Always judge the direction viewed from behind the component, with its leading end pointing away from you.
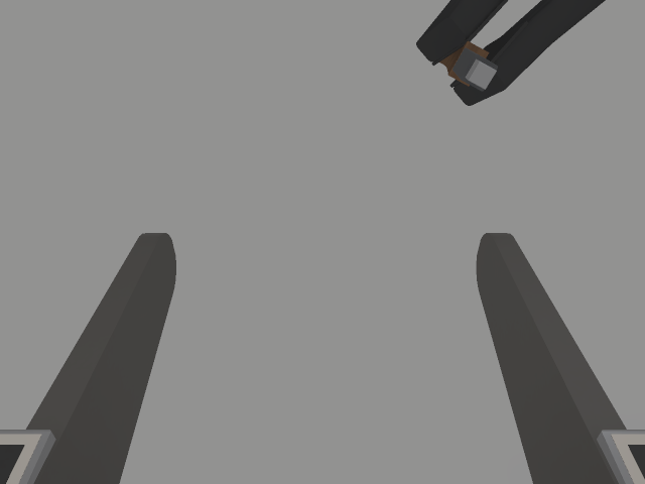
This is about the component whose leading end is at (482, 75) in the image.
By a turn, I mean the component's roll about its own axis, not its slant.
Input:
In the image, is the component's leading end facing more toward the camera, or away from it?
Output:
Toward

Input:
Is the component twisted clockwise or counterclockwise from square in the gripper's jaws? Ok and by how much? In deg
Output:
Clockwise, 20°

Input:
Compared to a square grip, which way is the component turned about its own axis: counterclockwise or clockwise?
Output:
Clockwise
